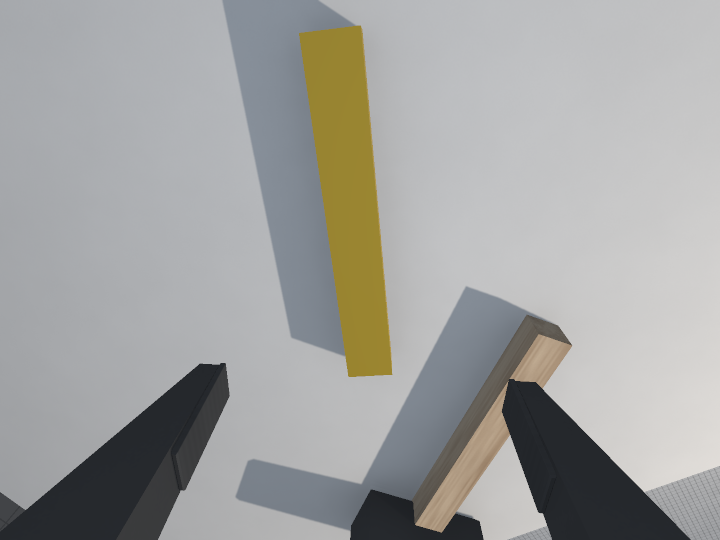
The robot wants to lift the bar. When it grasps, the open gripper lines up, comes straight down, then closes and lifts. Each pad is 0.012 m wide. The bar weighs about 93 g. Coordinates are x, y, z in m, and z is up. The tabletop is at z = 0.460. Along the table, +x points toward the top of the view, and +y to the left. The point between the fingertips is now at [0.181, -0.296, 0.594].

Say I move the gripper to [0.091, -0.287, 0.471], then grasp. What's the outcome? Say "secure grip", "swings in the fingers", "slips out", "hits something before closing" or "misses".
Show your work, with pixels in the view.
Open fingertips: [294, 366] and [419, 373]
Their height above the table: 0.011 m
Way in: clear.
The fingers overlap it by 0.008 m from their tips.
Width at the pads: 0.027 m
Once gripped, the pads press on it head-on.
Weight: about 93 g
Center of mass: [354, 226], 0.094 m horizontally from the middle of where it's gripped
The pads can hold that.
Answer: secure grip
